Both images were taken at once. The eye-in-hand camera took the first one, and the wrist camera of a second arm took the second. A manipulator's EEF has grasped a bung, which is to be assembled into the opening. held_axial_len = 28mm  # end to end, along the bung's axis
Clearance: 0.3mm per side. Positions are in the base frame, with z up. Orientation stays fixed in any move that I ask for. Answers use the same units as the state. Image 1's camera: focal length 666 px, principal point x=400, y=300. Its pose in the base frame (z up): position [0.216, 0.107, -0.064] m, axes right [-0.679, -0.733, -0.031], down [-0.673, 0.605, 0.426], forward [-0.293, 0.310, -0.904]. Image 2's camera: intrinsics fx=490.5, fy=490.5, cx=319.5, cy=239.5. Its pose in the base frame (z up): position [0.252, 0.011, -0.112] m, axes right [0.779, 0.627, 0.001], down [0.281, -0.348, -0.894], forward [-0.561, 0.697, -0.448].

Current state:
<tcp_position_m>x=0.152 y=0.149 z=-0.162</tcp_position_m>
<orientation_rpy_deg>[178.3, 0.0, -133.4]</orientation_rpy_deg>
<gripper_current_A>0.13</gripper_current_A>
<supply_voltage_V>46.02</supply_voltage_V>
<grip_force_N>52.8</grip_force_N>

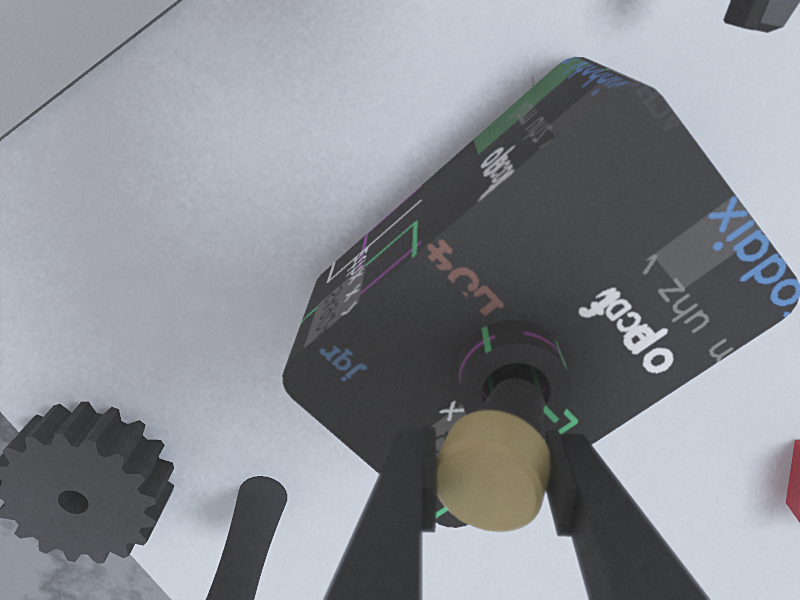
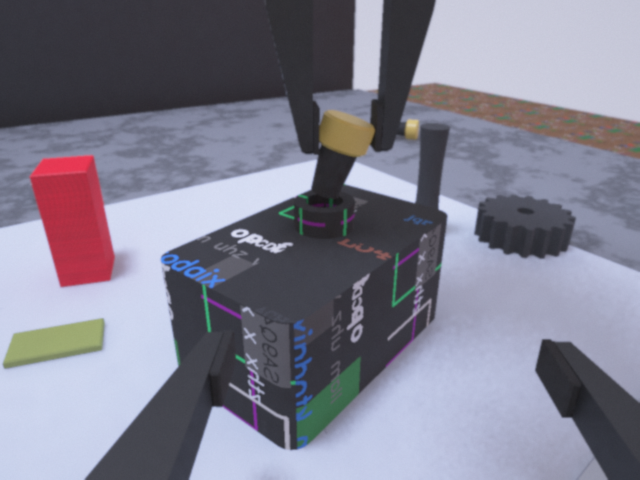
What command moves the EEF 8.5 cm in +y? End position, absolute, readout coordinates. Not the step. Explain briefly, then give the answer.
Now at x=0.152 y=0.149 z=-0.162
Move by x=0.000 y=0.085 z=0.000
x: 0.152 + 0.000 = 0.152
y: 0.149 + 0.085 = 0.234
z: -0.162 + 0.000 = -0.162
Final answer: x=0.152 y=0.234 z=-0.162

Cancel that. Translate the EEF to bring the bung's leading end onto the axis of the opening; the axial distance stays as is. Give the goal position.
x=0.152 y=0.149 z=-0.162
